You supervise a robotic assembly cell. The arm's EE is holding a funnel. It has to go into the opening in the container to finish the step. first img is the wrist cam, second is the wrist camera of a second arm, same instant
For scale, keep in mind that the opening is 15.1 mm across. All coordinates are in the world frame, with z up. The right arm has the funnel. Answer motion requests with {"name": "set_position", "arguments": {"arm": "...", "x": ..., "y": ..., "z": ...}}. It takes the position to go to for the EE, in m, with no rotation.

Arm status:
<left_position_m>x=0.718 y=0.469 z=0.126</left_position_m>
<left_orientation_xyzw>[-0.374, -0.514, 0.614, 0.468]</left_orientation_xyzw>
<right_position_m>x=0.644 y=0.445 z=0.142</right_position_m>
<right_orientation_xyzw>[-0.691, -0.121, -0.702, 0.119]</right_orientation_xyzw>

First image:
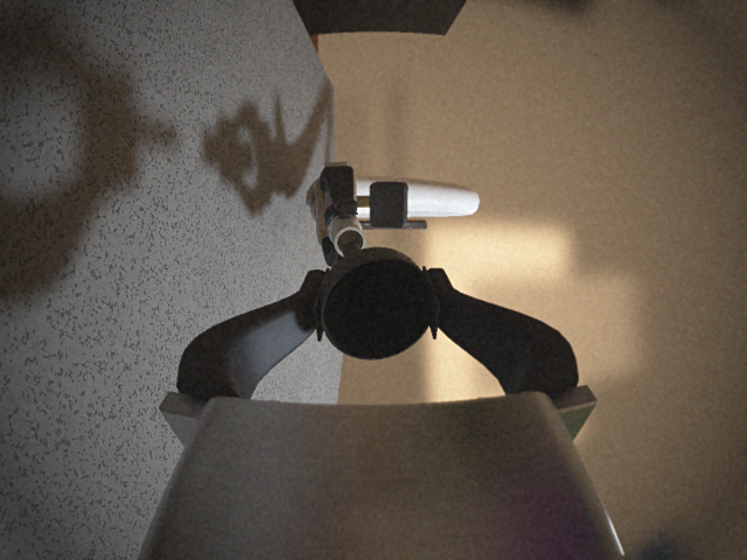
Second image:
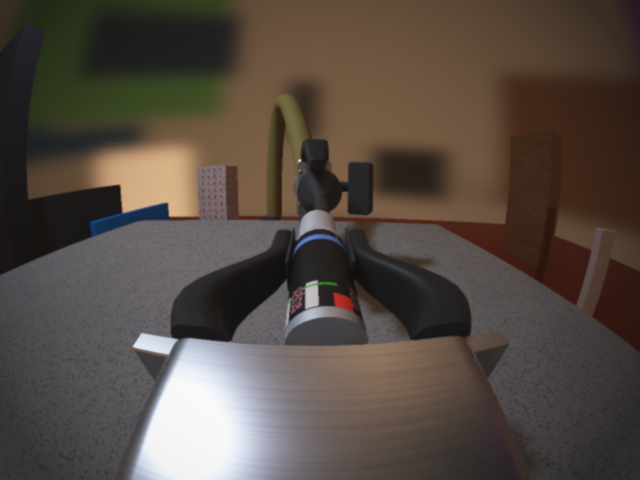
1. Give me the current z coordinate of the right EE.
0.142
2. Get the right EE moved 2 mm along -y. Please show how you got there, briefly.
Now at x=0.644 y=0.445 z=0.142
Move by x=0.000 y=-0.002 z=0.000
x: 0.644 + 0.000 = 0.644
y: 0.445 - 0.002 = 0.443
z: 0.142 + 0.000 = 0.142
=> {"name": "set_position", "arguments": {"arm": "right", "x": 0.644, "y": 0.443, "z": 0.142}}
